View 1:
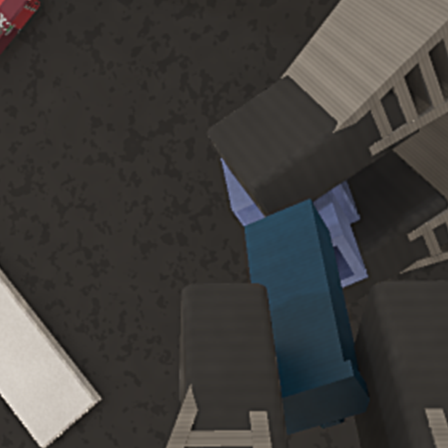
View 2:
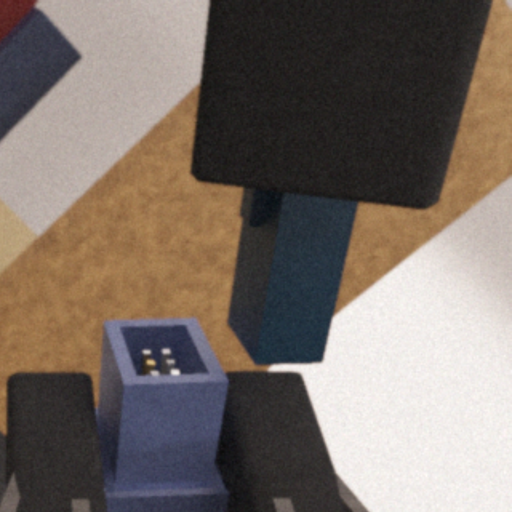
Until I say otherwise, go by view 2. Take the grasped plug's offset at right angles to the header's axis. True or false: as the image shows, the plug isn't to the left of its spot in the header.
True

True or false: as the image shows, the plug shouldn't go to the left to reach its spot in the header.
False

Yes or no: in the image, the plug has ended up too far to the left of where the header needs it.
No

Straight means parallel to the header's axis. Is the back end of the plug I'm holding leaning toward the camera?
No.

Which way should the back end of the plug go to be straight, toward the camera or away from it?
Toward the camera, by 4°.

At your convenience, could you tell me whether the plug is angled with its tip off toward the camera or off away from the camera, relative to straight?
Toward

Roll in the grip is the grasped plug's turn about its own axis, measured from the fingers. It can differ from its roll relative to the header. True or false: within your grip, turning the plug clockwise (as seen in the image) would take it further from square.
False

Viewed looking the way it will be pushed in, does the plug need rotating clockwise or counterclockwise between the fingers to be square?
clockwise

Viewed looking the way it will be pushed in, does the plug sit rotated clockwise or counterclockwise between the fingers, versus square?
counterclockwise
